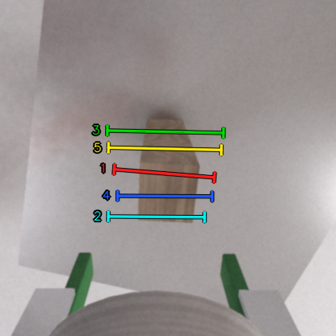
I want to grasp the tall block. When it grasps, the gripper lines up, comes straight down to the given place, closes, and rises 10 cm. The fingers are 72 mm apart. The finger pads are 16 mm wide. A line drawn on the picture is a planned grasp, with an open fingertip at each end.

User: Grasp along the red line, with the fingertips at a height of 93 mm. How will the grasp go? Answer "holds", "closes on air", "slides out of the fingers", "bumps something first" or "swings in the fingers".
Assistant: holds
